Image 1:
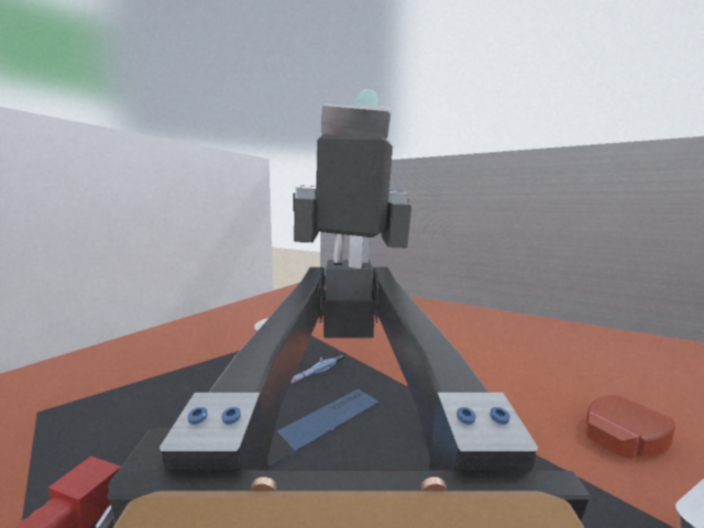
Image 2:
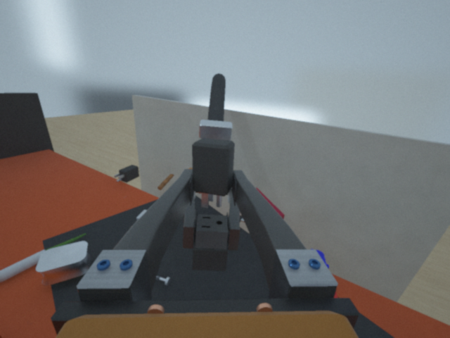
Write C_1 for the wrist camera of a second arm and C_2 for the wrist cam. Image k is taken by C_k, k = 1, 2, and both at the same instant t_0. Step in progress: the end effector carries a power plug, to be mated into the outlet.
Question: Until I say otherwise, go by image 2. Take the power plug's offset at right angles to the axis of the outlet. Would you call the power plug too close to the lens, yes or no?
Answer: No
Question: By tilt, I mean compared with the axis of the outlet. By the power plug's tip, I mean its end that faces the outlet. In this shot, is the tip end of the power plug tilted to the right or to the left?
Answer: It's tilted to the right.
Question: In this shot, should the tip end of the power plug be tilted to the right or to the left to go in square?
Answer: It should be tilted to the left.
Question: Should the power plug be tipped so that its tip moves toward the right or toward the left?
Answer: Its tip should move toward the left.
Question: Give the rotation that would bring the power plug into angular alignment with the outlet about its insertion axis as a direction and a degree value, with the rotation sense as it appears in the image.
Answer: anticlockwise 18 deg
